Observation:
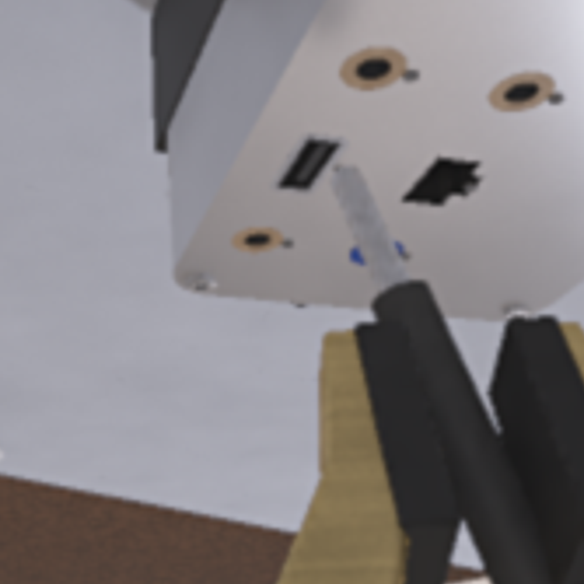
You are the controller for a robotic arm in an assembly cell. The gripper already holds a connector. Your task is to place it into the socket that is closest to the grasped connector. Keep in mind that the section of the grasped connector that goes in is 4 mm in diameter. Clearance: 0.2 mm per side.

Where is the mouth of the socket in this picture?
(373, 68)

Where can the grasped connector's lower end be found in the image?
(343, 172)

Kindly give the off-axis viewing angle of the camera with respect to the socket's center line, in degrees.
52°

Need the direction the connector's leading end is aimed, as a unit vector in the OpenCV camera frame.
[-0.29, -0.85, 0.45]

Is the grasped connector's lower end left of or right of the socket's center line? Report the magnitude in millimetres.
Left, 5.2 mm

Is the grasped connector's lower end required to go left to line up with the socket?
No

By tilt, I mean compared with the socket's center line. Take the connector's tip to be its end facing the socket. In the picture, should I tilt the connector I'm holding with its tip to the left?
No

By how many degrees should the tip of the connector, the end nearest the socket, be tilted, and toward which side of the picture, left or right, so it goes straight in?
15° to the right

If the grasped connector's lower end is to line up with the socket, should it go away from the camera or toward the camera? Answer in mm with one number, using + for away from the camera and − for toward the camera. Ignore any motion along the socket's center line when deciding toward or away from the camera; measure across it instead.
-4.5
